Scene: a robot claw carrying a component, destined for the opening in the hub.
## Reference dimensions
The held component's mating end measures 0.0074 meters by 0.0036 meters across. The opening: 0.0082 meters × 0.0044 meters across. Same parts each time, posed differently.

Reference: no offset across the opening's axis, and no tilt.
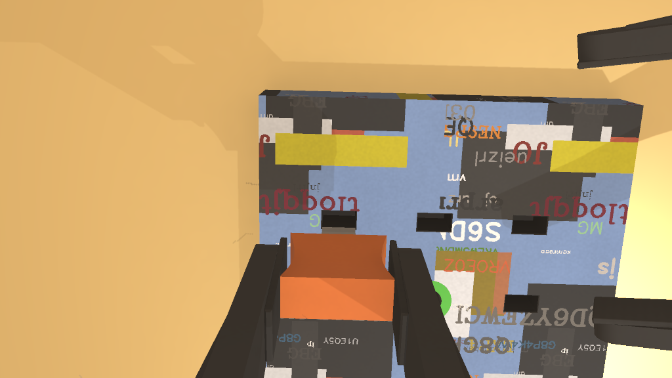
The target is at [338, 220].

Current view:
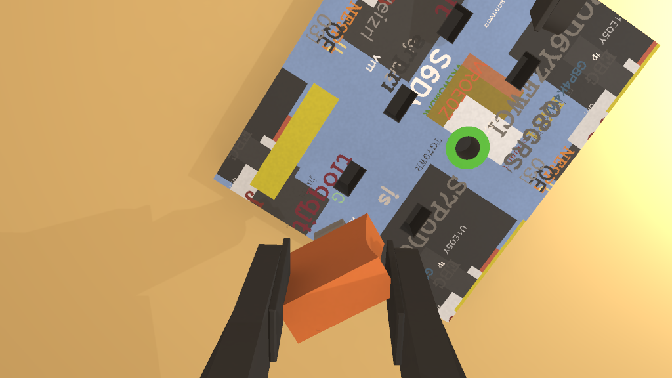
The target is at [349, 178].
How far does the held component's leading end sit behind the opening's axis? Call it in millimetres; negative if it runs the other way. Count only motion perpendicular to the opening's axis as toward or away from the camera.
7

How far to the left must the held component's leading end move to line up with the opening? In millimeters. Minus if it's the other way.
-4

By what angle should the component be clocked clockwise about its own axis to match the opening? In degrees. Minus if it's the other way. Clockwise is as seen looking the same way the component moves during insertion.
-29

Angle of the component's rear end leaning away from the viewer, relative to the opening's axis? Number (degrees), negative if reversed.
2
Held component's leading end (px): [332, 231]
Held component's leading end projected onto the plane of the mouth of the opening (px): [333, 203]
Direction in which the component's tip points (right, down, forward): [-0.04, -0.29, 0.96]

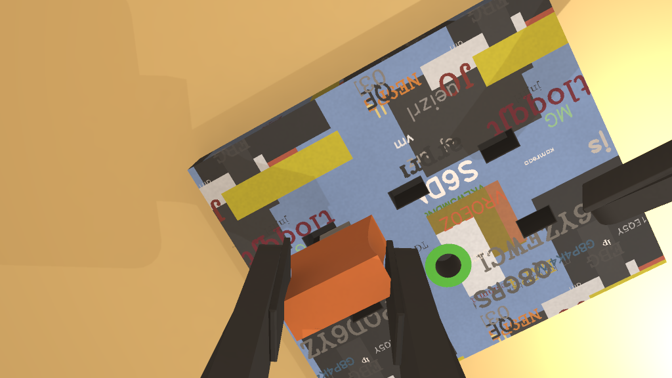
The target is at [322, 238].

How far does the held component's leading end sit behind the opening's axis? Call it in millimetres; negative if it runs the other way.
-4

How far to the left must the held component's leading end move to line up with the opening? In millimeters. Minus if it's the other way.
4

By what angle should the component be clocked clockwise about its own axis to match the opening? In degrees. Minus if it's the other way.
-1

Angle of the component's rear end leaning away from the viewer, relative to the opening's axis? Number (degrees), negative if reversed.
0
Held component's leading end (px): [338, 234]
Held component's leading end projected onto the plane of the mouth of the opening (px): [338, 224]
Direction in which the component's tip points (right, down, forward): [0.01, -0.25, 0.97]

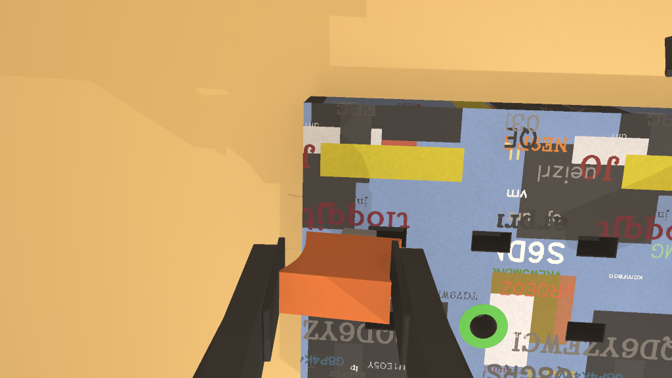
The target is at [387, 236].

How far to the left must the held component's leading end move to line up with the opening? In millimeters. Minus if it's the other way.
-6

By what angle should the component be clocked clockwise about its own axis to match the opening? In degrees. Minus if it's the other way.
0

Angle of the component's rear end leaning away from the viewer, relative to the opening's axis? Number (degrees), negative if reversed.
0
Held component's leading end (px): [360, 236]
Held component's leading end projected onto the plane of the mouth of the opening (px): [360, 235]
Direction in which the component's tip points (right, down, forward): [0.17, -0.24, 0.96]

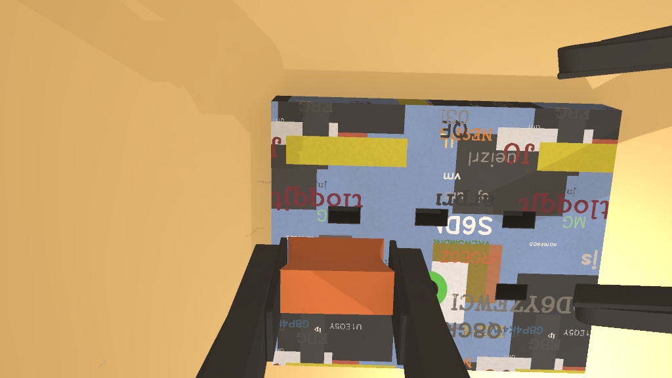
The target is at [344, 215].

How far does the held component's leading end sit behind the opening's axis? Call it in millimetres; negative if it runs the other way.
-1

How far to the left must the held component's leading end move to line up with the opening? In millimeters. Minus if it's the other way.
-2

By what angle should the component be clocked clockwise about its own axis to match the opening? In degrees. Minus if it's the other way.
0

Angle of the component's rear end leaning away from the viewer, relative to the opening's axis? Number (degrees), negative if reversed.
-5
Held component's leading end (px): [335, 242]
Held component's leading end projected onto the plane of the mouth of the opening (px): [336, 210]
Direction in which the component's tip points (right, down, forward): [-0.01, -0.17, 0.99]

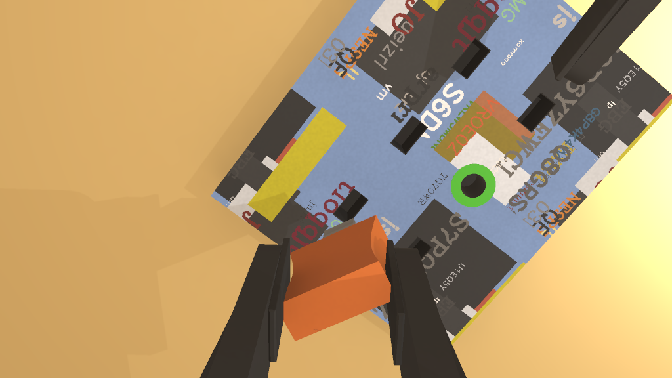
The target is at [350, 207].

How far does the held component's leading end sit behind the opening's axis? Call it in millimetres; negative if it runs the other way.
0

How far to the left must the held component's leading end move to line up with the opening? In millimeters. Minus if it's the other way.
-2

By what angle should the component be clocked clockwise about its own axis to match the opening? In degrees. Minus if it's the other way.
-26

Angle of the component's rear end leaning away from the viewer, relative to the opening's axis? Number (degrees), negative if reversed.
2
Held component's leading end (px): [342, 230]
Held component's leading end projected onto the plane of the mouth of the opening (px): [342, 208]
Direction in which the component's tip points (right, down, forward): [0.04, -0.30, 0.95]

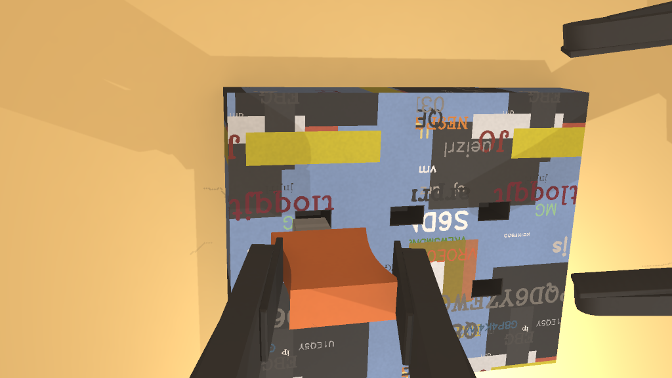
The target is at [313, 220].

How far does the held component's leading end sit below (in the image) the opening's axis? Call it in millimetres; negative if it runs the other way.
-1

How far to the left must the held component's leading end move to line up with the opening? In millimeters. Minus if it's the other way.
-2

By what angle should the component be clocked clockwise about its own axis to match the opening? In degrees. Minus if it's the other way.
0

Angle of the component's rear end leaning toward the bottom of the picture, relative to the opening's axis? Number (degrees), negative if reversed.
7
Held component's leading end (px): [308, 225]
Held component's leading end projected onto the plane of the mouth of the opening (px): [303, 218]
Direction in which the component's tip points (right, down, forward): [-0.24, -0.36, 0.90]
